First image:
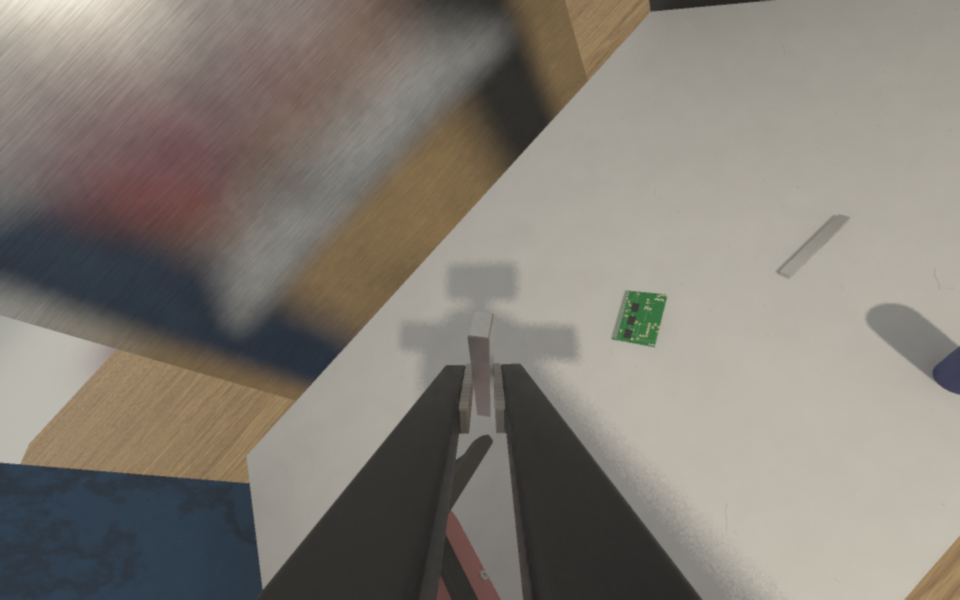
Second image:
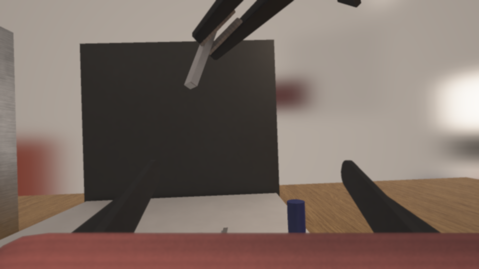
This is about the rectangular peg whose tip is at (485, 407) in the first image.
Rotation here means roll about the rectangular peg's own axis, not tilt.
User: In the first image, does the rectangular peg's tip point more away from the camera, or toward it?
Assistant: Away
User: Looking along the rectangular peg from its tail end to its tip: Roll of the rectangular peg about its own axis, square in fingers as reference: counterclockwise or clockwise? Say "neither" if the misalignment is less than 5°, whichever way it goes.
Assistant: Clockwise
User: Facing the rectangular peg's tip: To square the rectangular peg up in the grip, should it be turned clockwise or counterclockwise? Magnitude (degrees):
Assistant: Clockwise, 10.4°
